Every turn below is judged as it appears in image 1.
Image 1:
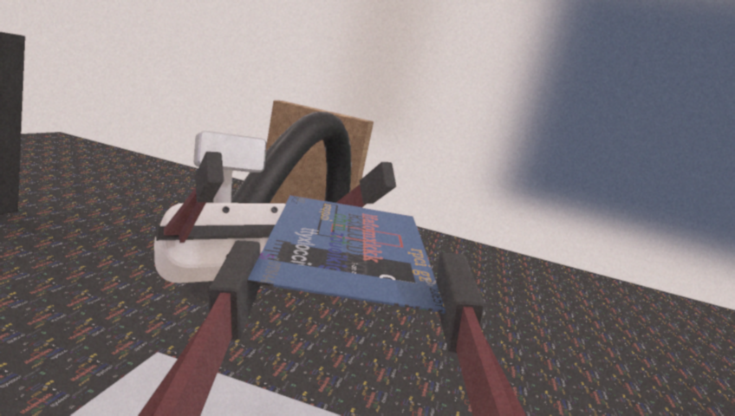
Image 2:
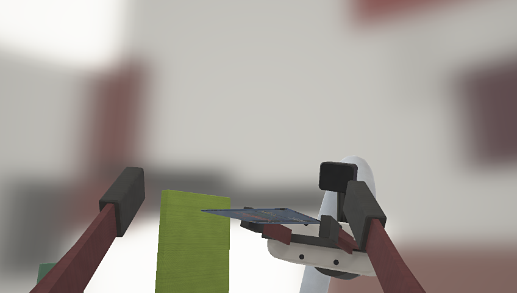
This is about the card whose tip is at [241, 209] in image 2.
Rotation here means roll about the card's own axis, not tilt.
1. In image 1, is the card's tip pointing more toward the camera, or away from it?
Away

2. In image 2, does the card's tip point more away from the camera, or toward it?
Toward

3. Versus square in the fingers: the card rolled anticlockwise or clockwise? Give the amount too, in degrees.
Clockwise, 6°
